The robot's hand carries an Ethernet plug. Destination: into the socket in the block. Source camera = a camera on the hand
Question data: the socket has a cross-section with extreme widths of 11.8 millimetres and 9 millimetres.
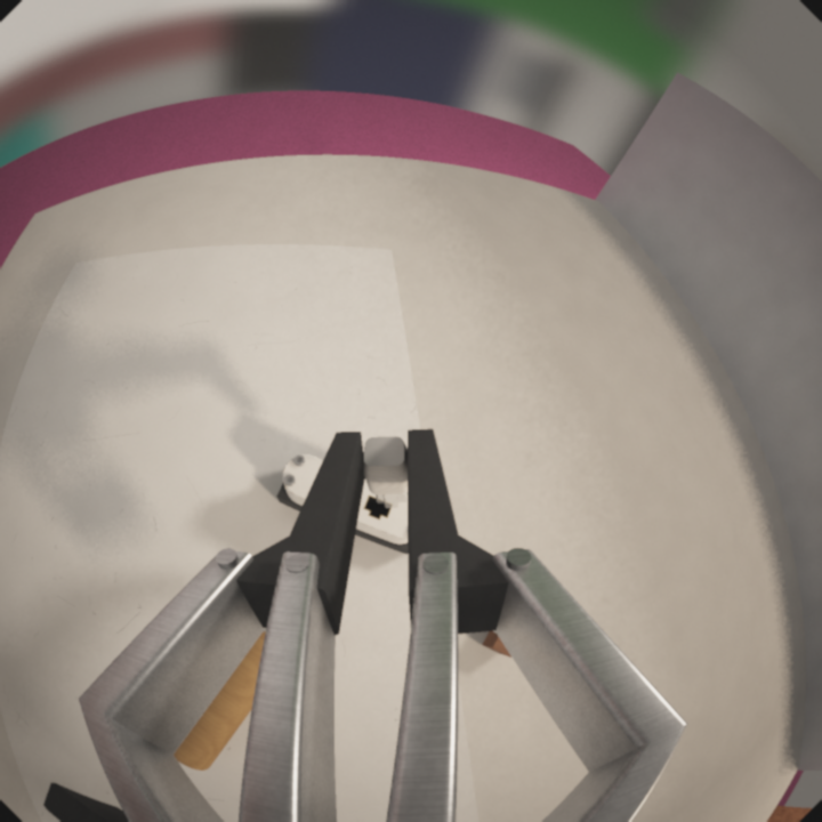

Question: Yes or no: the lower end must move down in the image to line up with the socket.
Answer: no
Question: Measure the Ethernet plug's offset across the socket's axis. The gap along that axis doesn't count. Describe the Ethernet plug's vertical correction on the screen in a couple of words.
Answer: Move it up
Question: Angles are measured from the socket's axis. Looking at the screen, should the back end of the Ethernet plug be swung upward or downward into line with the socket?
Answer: downward
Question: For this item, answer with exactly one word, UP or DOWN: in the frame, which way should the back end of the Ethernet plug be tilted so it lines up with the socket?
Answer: DOWN
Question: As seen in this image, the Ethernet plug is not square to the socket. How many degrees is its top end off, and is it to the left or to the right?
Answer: 15 degrees, to the left
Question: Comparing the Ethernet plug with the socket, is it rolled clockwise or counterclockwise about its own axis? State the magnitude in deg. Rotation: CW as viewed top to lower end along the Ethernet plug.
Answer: counterclockwise, 19°
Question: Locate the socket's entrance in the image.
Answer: (378, 506)
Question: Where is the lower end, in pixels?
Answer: (392, 495)
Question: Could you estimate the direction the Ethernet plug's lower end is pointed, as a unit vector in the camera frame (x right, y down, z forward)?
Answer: [0.02, 0.60, 0.80]
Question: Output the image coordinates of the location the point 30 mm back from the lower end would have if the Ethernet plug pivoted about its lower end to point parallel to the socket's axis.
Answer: (410, 474)
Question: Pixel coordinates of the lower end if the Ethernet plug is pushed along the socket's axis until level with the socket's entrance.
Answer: (379, 509)
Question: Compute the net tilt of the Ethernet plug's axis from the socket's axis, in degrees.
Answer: 18°
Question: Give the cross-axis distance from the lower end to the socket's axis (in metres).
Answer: 0.0017 m
